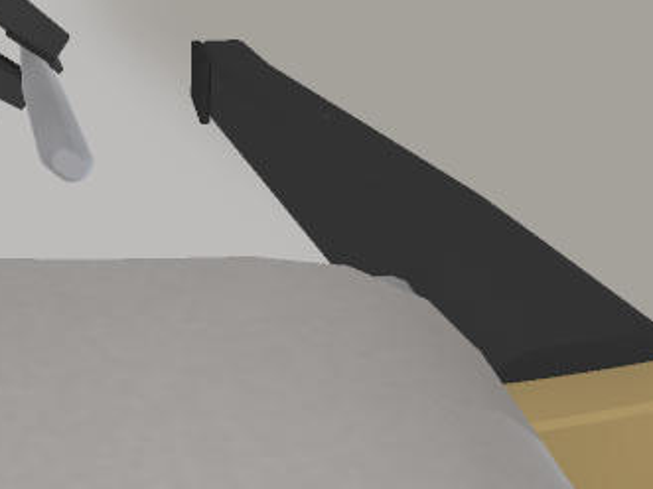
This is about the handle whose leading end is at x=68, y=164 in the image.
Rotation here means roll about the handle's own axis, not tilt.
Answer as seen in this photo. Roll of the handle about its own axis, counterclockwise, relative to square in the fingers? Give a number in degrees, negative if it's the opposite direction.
-7

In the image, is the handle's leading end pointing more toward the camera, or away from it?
toward
